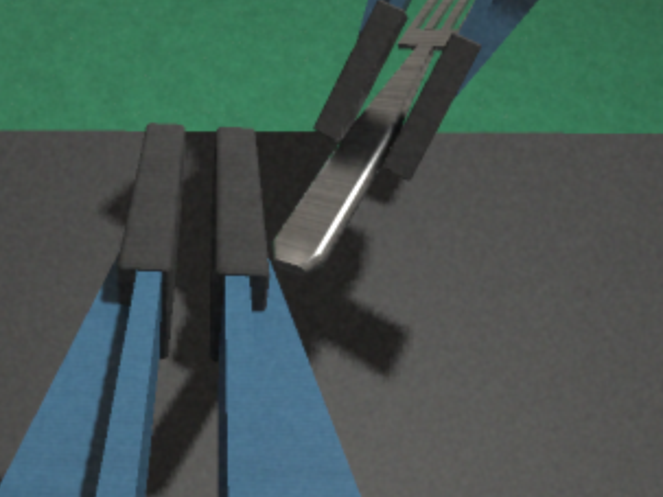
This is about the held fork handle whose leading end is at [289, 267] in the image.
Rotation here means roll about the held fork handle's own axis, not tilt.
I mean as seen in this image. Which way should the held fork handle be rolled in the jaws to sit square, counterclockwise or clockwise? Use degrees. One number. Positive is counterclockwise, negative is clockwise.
-29
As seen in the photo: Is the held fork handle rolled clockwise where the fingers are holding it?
no
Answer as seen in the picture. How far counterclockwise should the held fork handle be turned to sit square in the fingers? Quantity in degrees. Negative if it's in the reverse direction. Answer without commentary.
-29
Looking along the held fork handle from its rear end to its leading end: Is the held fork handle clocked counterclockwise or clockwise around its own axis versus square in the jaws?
clockwise
